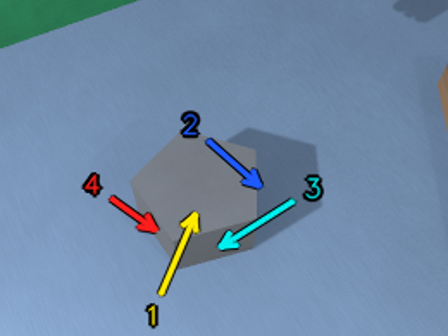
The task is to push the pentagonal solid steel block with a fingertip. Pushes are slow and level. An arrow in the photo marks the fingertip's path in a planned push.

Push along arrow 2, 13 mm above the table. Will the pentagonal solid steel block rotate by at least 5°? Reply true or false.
true
